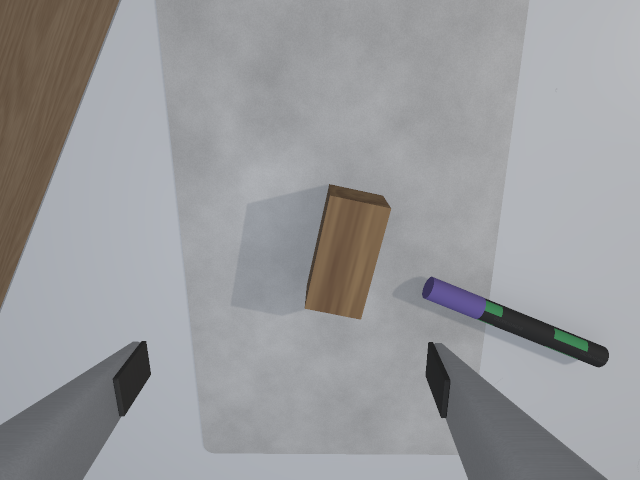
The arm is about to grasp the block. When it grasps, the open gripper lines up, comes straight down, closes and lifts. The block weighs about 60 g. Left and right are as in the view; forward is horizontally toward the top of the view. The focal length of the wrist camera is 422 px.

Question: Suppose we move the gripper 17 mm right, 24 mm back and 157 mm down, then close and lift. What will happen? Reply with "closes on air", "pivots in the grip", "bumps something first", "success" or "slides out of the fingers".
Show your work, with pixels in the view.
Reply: Open fingertips: [275, 250] and [393, 251]
Their height above the table: 18 mm
Way in: clear.
The fingers overlap it by 18 mm from their tips.
Width at the pads: 39 mm
Once gripped, the pads press on it about 10° from head-on.
Weight: about 60 g
Center of mass: [344, 250], 0 mm horizontally from the middle of where it's gripped
The pads can hold that.
Answer: success
